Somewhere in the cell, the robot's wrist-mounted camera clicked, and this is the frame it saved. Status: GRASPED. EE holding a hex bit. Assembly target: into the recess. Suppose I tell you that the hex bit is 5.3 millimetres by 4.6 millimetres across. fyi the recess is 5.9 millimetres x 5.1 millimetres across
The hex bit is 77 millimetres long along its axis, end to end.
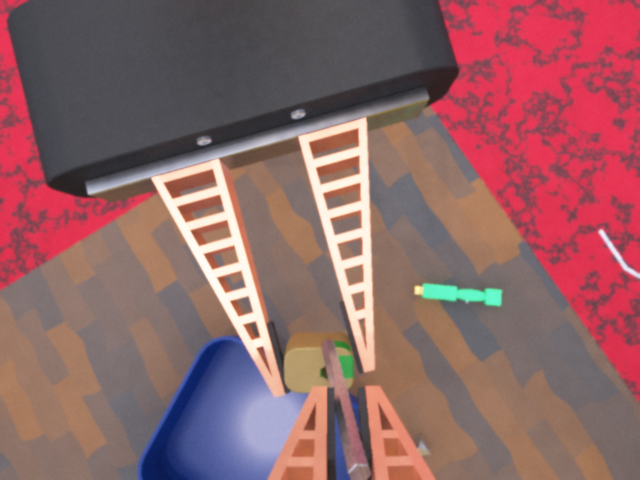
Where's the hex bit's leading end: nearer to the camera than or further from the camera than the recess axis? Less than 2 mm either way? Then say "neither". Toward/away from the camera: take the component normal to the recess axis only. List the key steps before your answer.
Tip at (328, 345), recess at (328, 373)
Gap along the axis ≈ 1.2 mm
Pushed straight in, it lands at (328, 344)
Its miss has a component of 29.2 px nearer to the camera
Scale that way ≈ 2.64 px/mm
Offset = 29.2 / 2.64 = 11.1 mm
Answer: Nearer
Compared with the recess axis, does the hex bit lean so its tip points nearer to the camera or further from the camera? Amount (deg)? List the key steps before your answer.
Tip at (328, 345)
50 mm back along its center line: (345, 414)
If it were straight, that would be at (327, 415)
The difference has a component of 0.6 px nearer to the camera
At about 3.47 px/mm, that's 0.6 / 3.47 = 0.2 mm
Its tail end leans asin(0.2 / 50) = 0° that way
Answer: 0°
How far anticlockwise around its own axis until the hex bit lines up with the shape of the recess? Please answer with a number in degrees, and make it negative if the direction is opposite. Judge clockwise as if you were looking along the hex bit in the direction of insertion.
-19
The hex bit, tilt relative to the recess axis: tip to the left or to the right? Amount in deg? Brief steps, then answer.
Tip at (328, 345)
50 mm back along its center line: (345, 414)
If it were straight, that would be at (327, 415)
The difference has a component of 18.0 px to the right
At about 3.76 px/mm, that's 18.0 / 3.76 = 4.8 mm
Its tail end leans asin(4.8 / 50) = 6° that way, so its tip points to the left
Answer: Left, 6°
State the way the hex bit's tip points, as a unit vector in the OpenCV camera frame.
[-0.08, -0.18, 0.98]
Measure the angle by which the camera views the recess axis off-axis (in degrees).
24°
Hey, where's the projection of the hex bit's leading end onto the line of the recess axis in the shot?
(328, 374)
